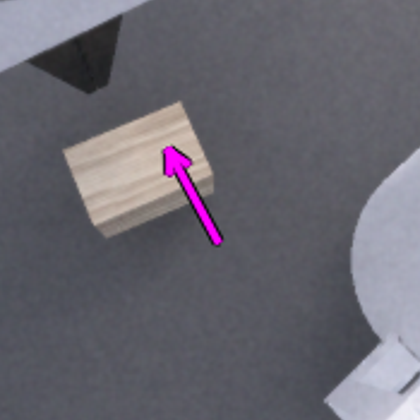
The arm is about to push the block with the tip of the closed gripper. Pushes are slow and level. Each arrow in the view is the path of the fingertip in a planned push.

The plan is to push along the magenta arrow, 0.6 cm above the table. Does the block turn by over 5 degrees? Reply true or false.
true

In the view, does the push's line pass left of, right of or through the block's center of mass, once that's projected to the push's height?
Right of it
